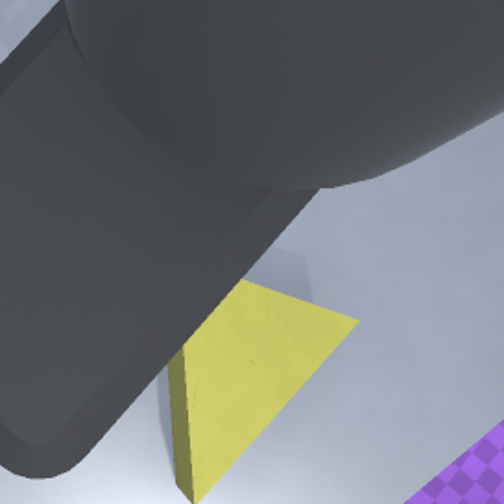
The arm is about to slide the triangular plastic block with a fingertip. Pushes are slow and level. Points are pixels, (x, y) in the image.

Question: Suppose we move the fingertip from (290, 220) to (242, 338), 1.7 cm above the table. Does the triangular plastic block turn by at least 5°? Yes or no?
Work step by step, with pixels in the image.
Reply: In the image, it goes mostly down.
The center of mass is at (229, 359).
The push's line passes through the center of mass.
Pushing down, through the center of mass, slides it with almost no turn.
Answer: No
